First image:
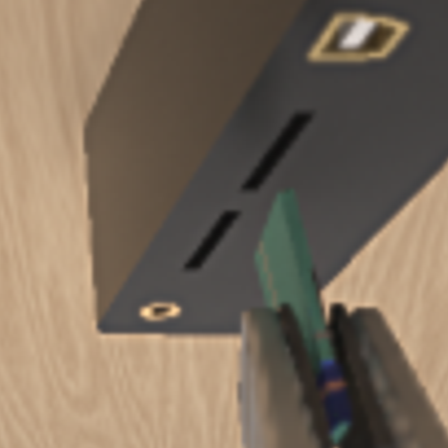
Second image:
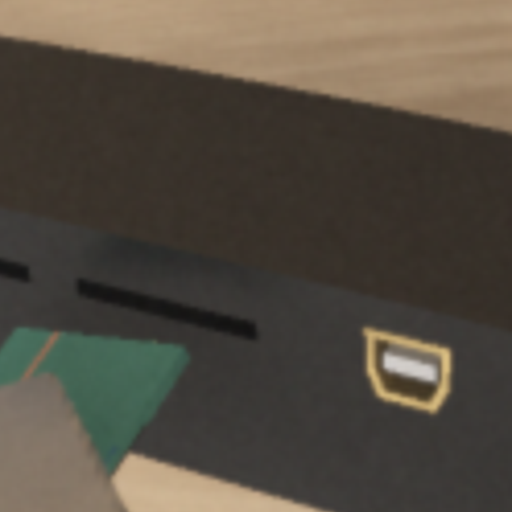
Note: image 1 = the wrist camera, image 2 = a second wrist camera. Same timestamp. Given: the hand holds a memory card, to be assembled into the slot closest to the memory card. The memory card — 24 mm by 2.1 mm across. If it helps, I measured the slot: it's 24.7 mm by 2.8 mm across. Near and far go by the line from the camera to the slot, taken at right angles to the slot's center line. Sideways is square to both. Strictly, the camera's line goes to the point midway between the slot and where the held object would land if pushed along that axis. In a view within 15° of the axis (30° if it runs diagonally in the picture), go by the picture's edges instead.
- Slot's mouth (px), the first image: (275, 153)
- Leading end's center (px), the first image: (272, 223)
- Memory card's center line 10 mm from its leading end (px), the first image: (289, 291)
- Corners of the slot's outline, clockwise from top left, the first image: (295, 112), (315, 113), (257, 191), (238, 190)
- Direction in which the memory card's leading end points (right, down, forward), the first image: [-0.20, -0.94, 0.29]
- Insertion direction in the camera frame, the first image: [-0.06, -0.95, 0.32]
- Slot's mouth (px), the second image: (164, 308)
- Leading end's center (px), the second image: (101, 341)
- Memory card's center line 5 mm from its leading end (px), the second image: (81, 370)
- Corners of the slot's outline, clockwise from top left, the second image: (75, 277), (256, 322), (257, 341), (77, 295)
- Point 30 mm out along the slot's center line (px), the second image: (38, 458)
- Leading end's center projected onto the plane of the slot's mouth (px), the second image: (136, 301)
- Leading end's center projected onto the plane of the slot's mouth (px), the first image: (266, 166)
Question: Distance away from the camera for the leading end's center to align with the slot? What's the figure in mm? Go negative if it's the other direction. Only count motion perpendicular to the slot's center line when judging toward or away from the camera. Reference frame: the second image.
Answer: -2.4
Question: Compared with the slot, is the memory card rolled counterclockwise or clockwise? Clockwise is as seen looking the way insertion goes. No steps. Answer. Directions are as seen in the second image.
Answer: Counterclockwise
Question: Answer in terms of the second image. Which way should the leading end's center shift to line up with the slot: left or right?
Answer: Right
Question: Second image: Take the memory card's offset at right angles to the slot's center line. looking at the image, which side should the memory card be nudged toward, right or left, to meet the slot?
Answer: right
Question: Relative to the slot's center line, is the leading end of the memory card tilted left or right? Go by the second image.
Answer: Left
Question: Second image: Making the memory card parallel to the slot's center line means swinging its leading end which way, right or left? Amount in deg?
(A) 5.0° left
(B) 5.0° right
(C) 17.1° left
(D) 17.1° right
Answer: B
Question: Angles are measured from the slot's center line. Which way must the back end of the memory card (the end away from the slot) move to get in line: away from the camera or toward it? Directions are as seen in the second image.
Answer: Toward it
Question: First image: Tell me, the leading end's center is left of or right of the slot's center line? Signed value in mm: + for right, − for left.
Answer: -1.3
